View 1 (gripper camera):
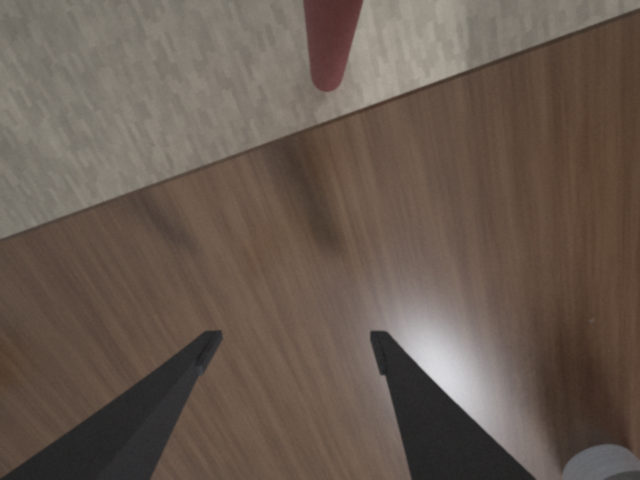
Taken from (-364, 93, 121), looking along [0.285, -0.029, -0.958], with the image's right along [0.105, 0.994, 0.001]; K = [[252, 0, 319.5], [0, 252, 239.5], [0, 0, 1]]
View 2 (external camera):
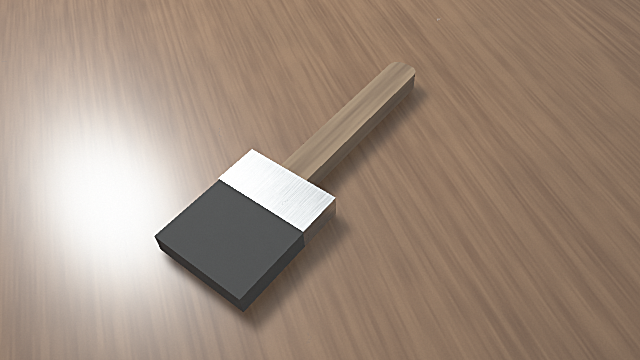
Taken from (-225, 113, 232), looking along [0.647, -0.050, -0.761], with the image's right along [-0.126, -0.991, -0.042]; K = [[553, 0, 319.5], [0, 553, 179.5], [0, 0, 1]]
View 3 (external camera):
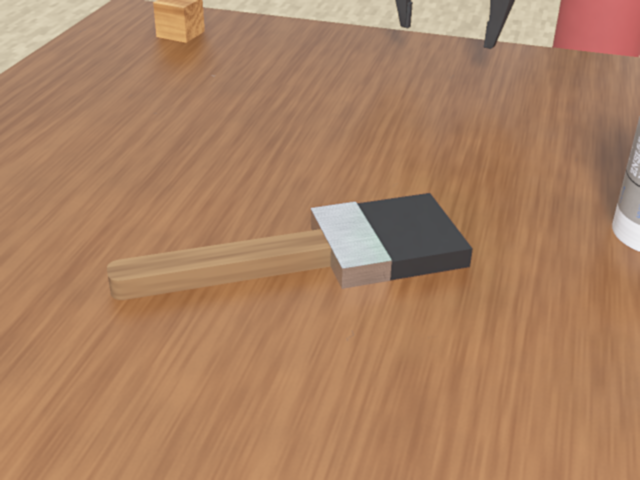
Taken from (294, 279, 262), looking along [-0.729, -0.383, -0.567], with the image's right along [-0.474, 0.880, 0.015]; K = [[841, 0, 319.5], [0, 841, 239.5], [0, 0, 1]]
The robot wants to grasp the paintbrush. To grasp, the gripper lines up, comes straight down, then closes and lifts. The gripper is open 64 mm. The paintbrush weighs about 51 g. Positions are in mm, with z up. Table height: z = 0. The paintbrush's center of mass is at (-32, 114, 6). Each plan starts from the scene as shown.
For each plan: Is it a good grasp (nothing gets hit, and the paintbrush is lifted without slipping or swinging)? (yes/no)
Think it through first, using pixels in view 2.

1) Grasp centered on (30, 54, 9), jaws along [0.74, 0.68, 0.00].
Open fingertips: (338, 71) and (423, 113)
Their height above the table: 9 mm
Way in: clear.
The fingers overlap it by 3 mm from their tips.
Width at the pads: 17 mm
Once gripped, the pads press on it head-on.
Weight: about 51 g
Center of mass: (290, 183), 86 mm horizontally from the middle of where it's gripped
The pads can hold that.
Answer: yes

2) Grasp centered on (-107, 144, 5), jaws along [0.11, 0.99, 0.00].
Open fingertips: (167, 322) and (310, 317)
Their height above the table: 5 mm
Way in: clear.
Between the pads: nothing. They close 4 mm to the side of it.
Answer: no

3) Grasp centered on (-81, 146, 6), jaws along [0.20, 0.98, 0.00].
Open fingertips: (167, 267) and (300, 272)
Their height above the table: 6 mm
Way in: clear.
The fingers overlap it by 6 mm from their tips.
They meet a corner or a slope.
That's too steep for friction to hold.
Answer: no
